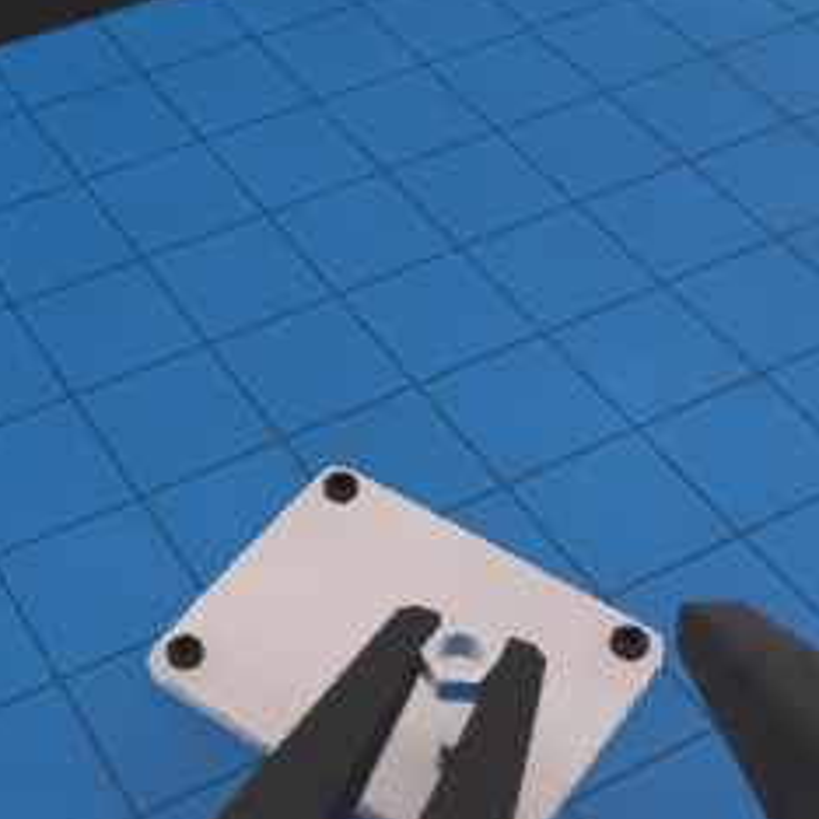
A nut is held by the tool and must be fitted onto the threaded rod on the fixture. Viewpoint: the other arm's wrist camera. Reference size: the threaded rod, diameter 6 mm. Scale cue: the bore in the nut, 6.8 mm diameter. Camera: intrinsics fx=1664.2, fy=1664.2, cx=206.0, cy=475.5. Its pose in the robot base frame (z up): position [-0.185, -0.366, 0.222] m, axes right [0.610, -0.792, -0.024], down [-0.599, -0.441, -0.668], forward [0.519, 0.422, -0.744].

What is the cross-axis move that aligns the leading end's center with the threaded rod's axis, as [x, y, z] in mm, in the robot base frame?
[0.4, -1.5, 0.0]
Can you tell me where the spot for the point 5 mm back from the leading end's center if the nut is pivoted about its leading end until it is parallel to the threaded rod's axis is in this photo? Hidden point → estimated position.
(461, 654)
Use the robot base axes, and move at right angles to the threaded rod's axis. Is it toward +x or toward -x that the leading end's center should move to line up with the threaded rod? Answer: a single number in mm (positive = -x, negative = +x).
-0.4
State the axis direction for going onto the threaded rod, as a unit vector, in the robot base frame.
[0.00, 0.00, -1.00]
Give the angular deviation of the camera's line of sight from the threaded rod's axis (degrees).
34
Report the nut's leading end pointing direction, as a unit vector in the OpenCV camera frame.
[0.07, 0.69, 0.72]
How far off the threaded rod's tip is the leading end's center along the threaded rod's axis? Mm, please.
13.9 mm
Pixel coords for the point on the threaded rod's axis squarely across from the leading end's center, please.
(469, 678)
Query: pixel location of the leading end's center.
(458, 675)
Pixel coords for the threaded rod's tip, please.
(460, 732)
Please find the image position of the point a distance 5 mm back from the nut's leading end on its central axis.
(460, 653)
